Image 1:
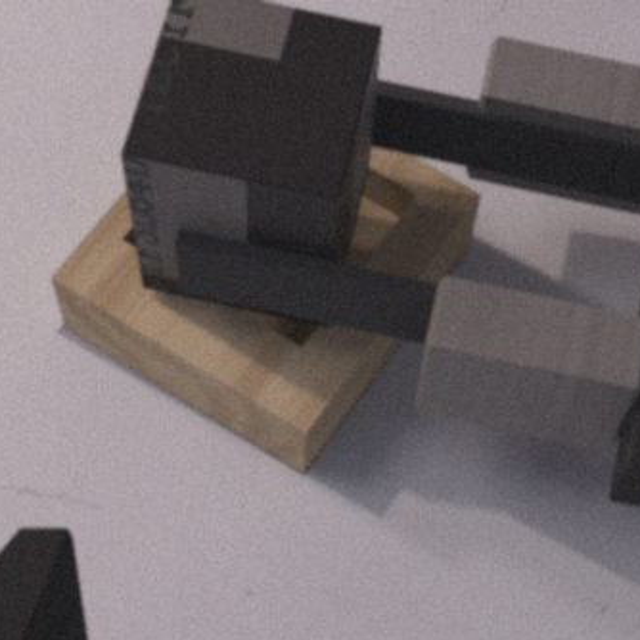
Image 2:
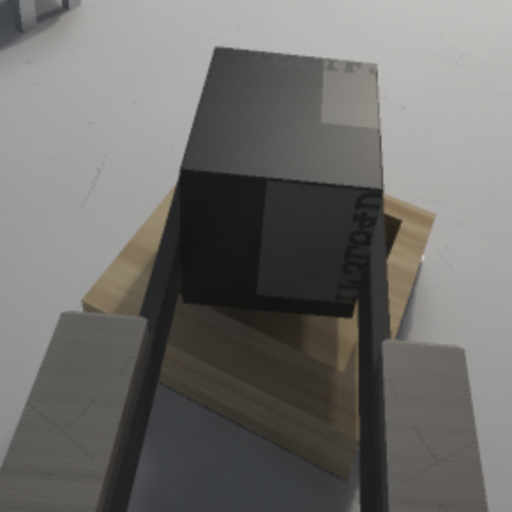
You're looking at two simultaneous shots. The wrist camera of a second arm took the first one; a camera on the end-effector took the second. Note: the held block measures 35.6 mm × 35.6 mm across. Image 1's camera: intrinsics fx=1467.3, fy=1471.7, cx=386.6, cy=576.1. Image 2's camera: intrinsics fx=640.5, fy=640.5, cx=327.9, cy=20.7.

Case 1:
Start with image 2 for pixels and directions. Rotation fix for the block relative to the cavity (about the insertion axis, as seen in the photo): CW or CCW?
CW
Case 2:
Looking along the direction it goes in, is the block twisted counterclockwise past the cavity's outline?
Yes.
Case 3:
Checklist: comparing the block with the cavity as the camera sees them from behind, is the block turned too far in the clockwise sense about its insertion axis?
No
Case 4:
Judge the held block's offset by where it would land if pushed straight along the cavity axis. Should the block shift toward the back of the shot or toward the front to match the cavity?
Toward the front
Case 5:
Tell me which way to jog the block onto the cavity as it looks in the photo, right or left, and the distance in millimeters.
Right, 4.5 millimeters
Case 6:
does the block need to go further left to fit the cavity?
no
